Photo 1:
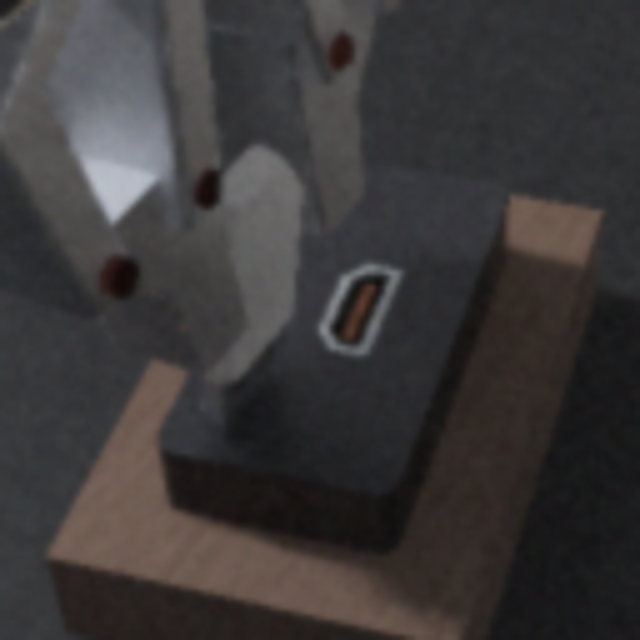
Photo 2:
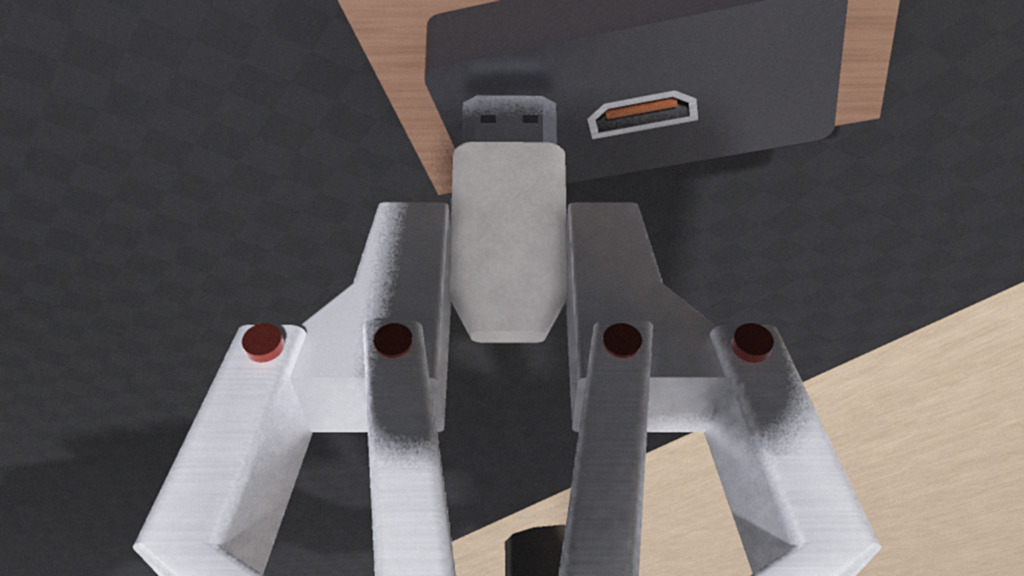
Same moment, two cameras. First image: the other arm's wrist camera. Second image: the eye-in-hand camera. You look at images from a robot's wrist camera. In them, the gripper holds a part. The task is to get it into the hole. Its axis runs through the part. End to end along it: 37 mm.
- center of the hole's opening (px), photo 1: x=357, y=307
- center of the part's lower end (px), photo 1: x=238, y=381
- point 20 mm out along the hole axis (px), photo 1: x=350, y=193
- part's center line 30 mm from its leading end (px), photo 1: x=245, y=220
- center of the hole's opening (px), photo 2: x=642, y=113
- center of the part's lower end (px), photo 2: x=509, y=103
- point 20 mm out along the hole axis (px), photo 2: x=656, y=215
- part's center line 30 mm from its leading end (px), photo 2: x=508, y=286
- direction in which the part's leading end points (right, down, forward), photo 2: [0.00, -0.92, 0.39]
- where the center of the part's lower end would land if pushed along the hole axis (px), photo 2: x=509, y=92
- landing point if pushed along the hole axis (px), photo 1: x=239, y=393
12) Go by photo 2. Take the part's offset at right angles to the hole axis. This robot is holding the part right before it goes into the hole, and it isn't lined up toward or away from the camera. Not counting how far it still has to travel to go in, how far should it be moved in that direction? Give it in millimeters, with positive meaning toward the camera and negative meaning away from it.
-8 mm
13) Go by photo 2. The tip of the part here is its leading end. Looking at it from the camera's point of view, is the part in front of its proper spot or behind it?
front
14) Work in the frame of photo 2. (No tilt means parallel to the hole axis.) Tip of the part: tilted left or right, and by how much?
Right by 3°
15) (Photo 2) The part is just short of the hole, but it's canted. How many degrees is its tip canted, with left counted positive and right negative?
-3°
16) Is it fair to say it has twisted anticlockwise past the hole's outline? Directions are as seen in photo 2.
No
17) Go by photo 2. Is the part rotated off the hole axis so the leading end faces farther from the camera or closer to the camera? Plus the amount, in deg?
closer, 9°
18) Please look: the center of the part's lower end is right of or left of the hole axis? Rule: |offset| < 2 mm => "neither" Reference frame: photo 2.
left
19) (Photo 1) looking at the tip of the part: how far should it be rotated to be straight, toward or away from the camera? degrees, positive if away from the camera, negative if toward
-7°
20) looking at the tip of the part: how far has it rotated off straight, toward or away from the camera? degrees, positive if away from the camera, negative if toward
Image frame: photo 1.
+7°
